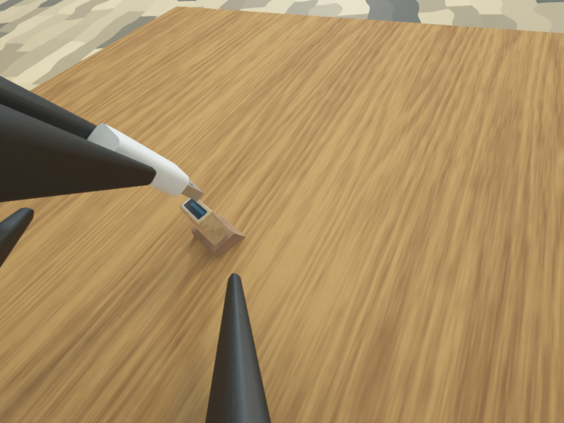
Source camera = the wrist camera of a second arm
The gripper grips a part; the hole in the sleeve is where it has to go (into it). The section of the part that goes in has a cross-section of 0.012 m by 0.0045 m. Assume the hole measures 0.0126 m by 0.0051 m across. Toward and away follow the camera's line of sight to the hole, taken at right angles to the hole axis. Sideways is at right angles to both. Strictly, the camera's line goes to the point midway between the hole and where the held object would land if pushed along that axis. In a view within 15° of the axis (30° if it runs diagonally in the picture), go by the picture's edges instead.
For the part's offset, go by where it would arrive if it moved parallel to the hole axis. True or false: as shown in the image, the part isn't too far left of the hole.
True
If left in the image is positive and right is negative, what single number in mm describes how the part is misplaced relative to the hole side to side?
-3.8 mm
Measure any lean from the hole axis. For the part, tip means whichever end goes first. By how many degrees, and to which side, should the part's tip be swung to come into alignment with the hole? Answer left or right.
18 degrees, left
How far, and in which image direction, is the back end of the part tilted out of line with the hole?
18° to the left
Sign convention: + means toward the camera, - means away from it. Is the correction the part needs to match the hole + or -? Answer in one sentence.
The correction is +.
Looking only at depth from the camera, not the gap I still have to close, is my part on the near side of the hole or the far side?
It's on the far side.
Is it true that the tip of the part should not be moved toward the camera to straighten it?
No
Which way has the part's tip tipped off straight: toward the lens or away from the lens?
Away from the lens, by 10°.
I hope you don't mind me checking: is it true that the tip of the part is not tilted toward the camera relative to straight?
Yes
